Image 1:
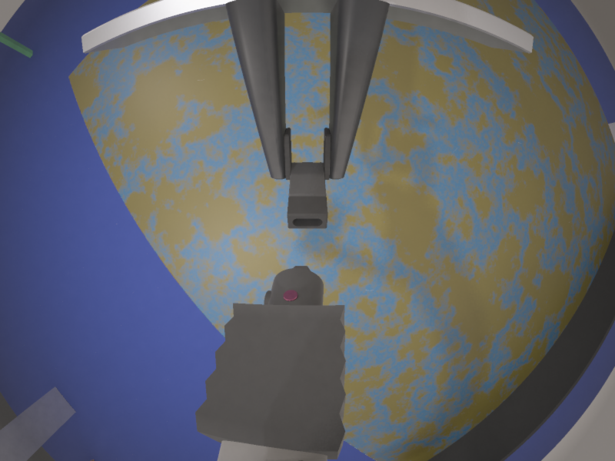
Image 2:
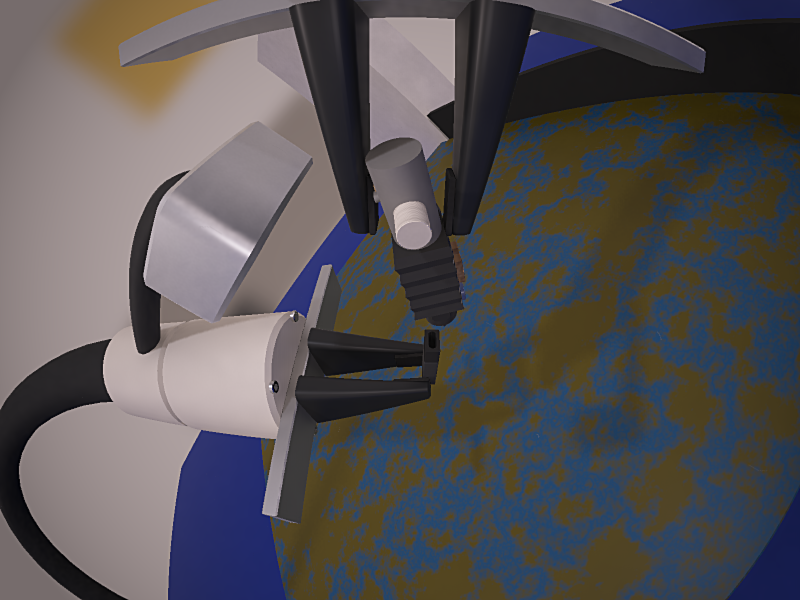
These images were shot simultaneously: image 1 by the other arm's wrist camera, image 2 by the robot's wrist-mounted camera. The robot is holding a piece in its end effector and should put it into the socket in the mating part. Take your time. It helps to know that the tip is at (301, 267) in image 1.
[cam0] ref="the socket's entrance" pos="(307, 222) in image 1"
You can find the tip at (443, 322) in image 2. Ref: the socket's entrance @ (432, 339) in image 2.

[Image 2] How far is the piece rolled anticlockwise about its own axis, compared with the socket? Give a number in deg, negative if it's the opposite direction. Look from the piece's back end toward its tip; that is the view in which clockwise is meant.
6
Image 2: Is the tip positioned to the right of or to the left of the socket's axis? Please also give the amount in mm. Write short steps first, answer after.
Tip at (443, 322), socket at (432, 339)
Gap along the axis ≈ 11.2 mm
Pushed straight in, it lands at (440, 343)
Its miss has a component of 8.8 px to the right
Scale that way ≈ 2.87 px/mm
Offset = 8.8 / 2.87 = 3.1 mm
Final answer: 3.1 mm right
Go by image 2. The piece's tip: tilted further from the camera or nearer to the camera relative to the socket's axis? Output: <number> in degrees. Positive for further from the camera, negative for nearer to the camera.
7
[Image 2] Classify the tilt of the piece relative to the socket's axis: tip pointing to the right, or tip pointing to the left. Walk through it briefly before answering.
Tip at (443, 322)
50 mm back along its center line: (404, 189)
If it were straight, that would be at (461, 175)
The difference has a component of 54.5 px to the left
At about 4.62 px/mm, that's 54.5 / 4.62 = 11.8 mm
Its back end leans asin(11.8 / 50) = 14° that way, so its tip points to the right
Final answer: Right
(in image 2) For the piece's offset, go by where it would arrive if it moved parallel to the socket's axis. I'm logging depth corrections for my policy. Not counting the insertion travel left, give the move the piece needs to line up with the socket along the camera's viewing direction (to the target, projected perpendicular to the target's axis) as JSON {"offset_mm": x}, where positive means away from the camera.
{"offset_mm": 1.0}
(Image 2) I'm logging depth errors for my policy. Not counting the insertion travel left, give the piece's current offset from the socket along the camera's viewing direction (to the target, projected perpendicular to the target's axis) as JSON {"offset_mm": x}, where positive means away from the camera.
{"offset_mm": -1.0}
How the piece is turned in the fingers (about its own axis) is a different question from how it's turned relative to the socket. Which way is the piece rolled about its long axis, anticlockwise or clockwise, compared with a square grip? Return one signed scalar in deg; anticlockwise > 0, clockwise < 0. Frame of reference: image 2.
6
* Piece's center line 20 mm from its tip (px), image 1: (289, 344)
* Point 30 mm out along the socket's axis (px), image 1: (307, 345)
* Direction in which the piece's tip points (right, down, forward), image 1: [0.08, -0.55, 0.83]
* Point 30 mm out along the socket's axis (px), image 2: (439, 275)
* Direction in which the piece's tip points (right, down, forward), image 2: [0.26, 0.61, 0.74]
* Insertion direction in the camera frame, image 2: [0.01, 0.69, 0.72]
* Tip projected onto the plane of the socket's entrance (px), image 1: (301, 230)
